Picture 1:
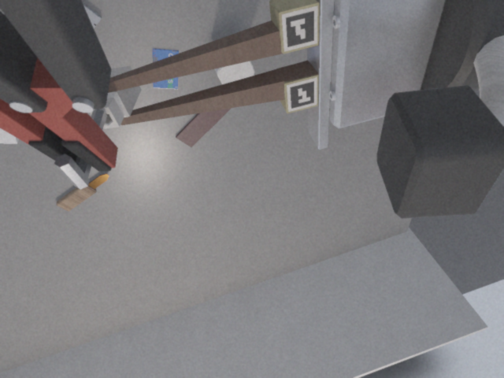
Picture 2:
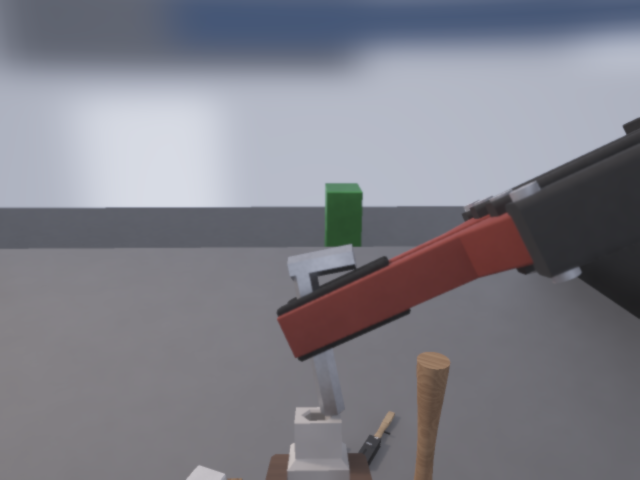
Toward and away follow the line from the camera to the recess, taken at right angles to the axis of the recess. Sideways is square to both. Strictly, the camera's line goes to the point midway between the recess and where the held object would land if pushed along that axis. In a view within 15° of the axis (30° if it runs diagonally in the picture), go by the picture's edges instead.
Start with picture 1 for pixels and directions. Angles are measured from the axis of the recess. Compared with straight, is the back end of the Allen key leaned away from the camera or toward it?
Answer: Away from the camera
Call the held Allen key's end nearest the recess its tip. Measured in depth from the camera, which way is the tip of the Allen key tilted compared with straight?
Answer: Toward the camera
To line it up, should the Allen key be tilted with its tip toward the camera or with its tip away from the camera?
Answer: Tilt it 8° with its tip away from the camera.
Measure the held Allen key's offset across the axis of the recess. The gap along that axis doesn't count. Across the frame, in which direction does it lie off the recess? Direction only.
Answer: left
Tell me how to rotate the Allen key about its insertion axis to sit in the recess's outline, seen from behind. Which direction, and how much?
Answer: Counterclockwise, 8 degrees
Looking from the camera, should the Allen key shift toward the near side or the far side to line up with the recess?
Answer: Far side
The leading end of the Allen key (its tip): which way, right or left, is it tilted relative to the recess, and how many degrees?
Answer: Left, 8°
